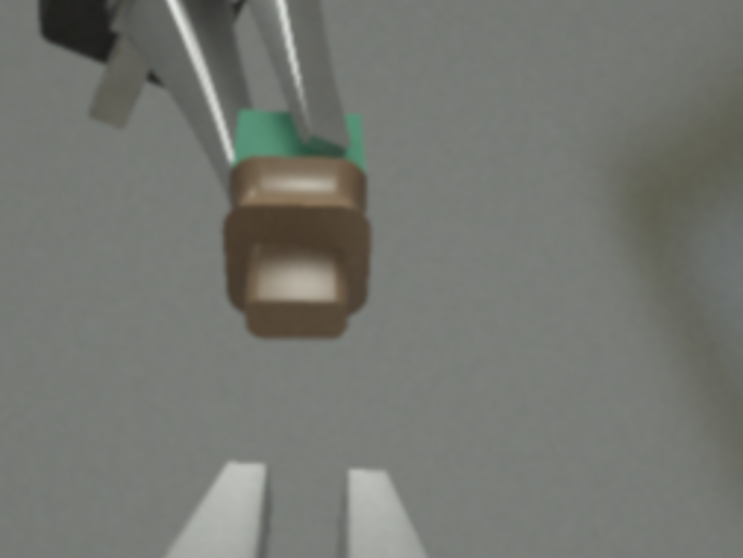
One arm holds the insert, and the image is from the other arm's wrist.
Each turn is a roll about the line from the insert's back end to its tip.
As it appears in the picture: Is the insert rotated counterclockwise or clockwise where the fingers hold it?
Counterclockwise

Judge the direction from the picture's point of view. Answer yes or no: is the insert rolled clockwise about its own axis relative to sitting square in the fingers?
No
